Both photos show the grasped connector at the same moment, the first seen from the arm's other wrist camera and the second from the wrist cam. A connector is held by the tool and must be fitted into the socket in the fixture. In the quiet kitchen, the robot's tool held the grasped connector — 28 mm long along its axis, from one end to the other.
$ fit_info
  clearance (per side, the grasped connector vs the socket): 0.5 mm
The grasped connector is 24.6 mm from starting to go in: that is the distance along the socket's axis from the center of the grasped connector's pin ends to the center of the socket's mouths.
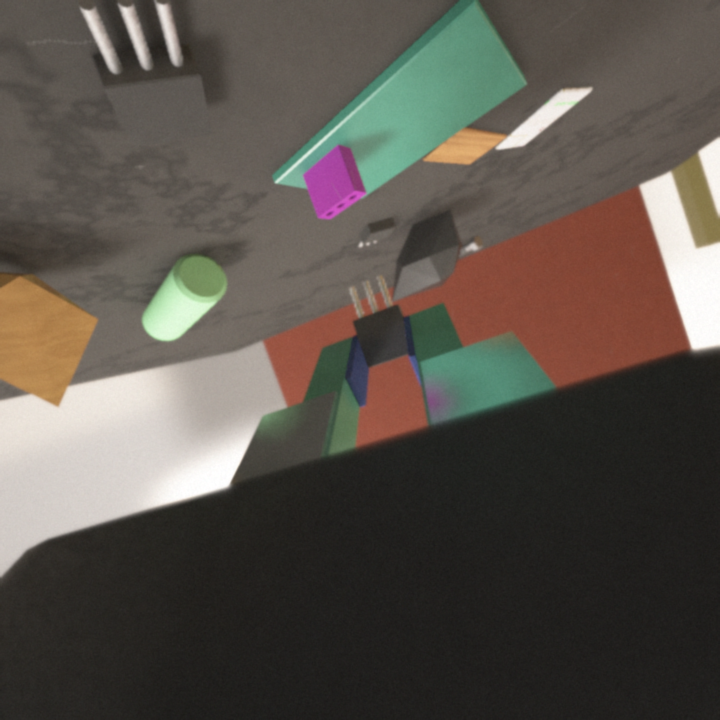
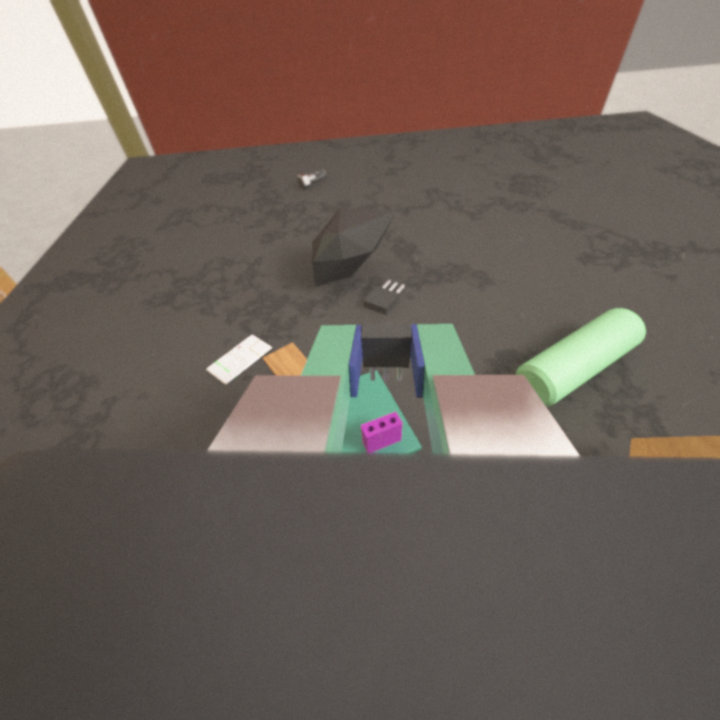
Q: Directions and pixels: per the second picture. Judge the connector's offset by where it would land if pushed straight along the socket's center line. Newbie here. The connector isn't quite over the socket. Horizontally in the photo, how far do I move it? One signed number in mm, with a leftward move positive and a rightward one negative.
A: +1.9 mm
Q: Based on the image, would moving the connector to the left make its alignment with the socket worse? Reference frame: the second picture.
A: No
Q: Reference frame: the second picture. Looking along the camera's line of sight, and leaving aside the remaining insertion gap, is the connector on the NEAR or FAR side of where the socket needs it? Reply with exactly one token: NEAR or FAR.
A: FAR
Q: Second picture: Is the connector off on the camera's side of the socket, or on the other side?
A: the other side
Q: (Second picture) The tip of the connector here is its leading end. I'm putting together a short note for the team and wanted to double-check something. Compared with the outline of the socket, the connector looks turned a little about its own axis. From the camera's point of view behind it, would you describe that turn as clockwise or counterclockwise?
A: Clockwise
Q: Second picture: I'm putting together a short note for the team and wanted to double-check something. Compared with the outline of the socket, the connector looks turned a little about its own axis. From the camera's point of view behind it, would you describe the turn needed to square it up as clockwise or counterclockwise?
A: Counterclockwise
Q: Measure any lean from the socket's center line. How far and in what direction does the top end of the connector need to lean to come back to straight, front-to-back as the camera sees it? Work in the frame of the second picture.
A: 4° away from the camera
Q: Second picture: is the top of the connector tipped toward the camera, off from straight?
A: yes
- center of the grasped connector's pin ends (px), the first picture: (365, 282)
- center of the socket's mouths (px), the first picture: (341, 205)
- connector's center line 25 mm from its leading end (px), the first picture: (389, 352)
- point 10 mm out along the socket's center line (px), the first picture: (352, 235)
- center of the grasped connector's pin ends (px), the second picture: (385, 378)
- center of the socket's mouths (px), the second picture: (381, 424)
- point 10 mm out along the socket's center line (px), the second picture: (381, 411)
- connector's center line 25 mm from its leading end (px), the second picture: (386, 335)
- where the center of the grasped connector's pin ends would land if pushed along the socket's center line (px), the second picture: (386, 414)
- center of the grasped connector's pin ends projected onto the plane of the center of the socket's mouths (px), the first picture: (340, 212)
